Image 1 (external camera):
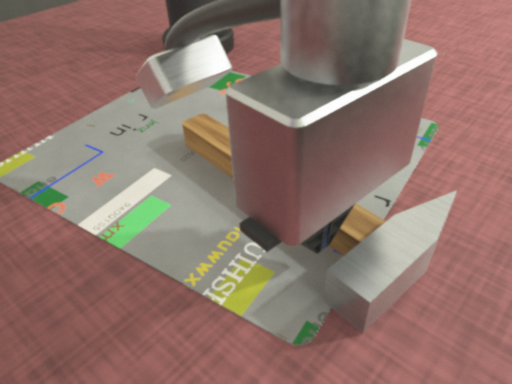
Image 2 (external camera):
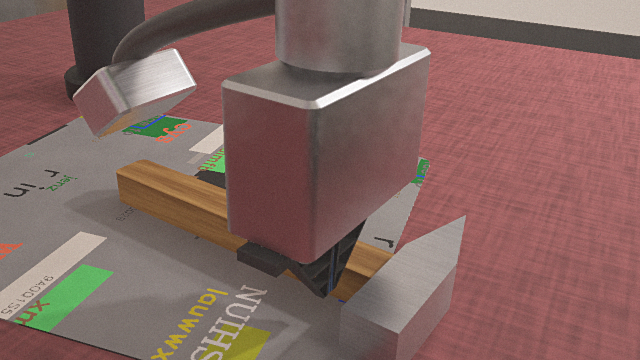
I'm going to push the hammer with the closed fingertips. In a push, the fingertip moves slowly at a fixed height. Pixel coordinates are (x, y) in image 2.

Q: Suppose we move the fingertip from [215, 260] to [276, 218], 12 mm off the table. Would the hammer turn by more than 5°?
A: Yes.
